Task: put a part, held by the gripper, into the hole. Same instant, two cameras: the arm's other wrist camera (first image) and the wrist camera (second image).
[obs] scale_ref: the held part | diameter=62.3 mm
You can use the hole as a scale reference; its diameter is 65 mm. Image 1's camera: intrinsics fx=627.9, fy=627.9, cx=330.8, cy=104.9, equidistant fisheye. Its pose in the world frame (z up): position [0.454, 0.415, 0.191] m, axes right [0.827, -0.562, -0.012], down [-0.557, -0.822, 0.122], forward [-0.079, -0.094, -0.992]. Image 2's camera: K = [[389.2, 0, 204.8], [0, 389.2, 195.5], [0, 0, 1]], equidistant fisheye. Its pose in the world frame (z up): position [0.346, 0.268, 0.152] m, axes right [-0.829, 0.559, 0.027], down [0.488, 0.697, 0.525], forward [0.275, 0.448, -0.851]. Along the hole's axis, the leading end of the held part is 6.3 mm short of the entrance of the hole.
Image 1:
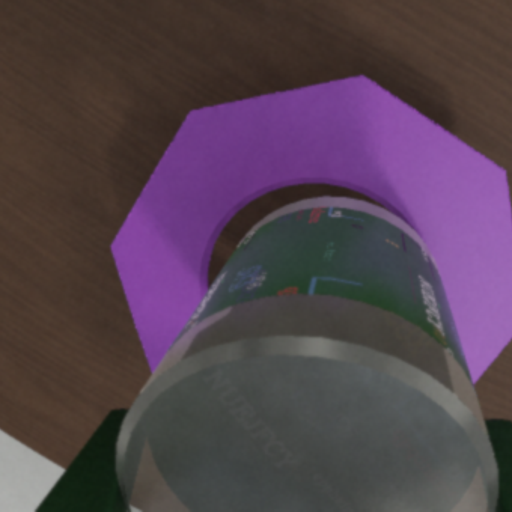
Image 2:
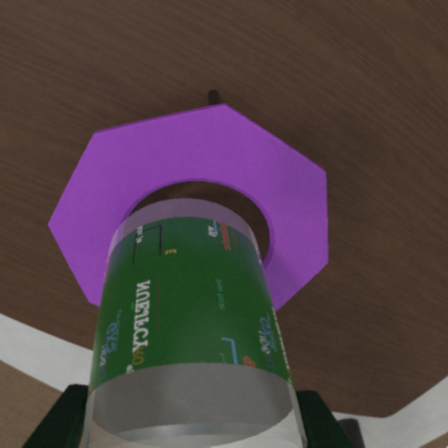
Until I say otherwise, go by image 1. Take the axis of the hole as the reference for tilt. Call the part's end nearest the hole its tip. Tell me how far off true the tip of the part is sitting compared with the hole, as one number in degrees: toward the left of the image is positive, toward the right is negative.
-3°
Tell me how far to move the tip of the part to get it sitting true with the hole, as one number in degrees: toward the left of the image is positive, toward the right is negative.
3°
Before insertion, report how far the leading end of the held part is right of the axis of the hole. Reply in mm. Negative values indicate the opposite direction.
5
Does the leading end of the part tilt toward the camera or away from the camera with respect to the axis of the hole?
Away
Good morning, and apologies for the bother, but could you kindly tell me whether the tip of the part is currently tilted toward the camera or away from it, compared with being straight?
Away
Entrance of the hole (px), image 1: [314, 290]
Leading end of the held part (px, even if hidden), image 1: [333, 300]
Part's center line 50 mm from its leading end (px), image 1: [319, 389]
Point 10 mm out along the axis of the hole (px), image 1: [313, 304]
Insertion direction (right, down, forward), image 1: [0.01, -0.12, 0.99]
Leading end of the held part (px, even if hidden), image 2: [183, 256]
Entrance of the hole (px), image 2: [196, 247]
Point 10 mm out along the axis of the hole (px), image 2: [196, 263]
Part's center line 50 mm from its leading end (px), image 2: [188, 357]
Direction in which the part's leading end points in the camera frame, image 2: [-0.07, -0.55, 0.83]
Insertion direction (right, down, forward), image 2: [-0.03, -0.52, 0.85]
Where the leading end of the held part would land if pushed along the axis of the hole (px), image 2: [183, 247]
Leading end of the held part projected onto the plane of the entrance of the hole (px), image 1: [333, 291]
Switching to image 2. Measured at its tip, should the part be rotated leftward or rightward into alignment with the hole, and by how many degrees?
Rightward, 3°
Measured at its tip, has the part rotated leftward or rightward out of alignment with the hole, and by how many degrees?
Leftward, 3°
